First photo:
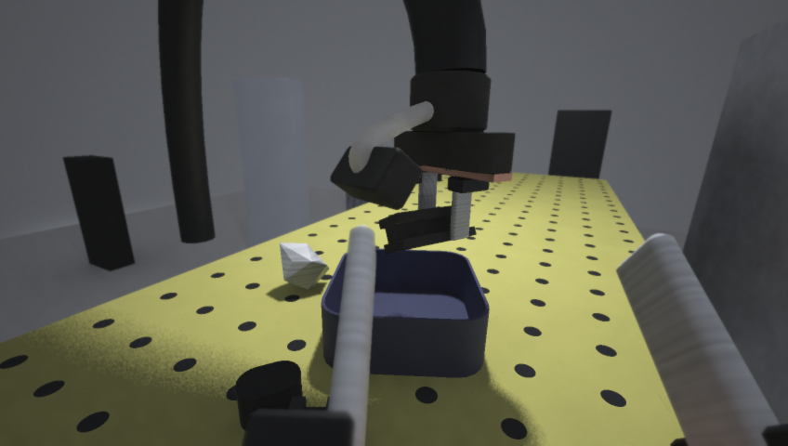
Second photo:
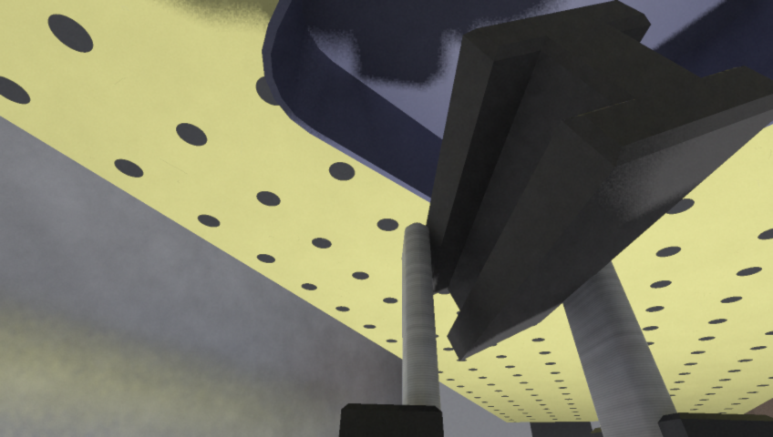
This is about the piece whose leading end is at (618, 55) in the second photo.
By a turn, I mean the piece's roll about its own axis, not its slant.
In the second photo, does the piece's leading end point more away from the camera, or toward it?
Toward
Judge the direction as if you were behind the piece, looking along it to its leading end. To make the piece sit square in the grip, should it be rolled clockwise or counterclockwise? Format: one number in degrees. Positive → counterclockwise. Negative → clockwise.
25
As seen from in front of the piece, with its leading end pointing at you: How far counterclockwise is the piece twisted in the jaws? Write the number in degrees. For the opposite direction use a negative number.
25
